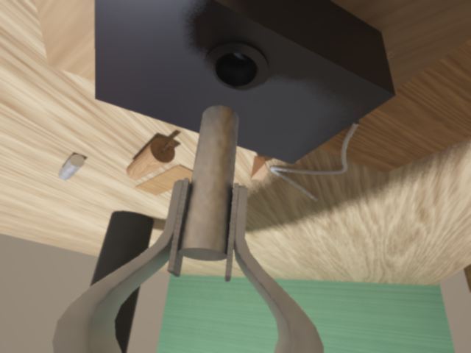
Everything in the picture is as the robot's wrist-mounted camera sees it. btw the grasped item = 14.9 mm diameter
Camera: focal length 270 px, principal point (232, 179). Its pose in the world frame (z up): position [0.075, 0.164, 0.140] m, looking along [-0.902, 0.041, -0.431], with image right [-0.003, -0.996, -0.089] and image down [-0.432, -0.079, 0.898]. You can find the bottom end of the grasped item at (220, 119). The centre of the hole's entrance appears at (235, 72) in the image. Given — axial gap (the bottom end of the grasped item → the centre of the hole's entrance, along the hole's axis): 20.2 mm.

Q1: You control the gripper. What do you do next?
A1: Tilt the grasped item's tail end 5 degrees away from the camera, pivoting on its leading end. Move the grasped item 4 mm right and 6 mm toward the camera. Then slide it straight in.
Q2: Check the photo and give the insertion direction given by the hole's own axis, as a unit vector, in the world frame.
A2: [0.00, 0.00, -1.00]
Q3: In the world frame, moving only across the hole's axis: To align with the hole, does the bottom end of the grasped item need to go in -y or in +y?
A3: -y
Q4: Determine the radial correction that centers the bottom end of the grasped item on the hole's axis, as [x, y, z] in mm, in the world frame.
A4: [5.9, -4.5, 0.0]
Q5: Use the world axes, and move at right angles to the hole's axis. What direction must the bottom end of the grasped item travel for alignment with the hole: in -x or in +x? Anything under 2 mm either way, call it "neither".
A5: +x
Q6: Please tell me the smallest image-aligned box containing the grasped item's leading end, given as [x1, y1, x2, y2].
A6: [202, 105, 238, 131]
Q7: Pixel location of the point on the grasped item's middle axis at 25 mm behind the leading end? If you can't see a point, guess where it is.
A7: (213, 170)
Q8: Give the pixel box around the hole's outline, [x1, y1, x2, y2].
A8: [215, 54, 256, 87]
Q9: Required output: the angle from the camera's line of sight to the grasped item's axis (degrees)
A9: 47 degrees
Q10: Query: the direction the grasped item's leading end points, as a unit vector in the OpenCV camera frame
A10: [0.07, -0.86, 0.50]
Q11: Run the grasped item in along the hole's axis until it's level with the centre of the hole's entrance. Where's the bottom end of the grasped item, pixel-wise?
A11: (225, 82)
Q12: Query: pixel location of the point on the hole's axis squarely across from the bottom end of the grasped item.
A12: (231, 110)
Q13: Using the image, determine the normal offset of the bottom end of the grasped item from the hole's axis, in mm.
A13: 7 mm
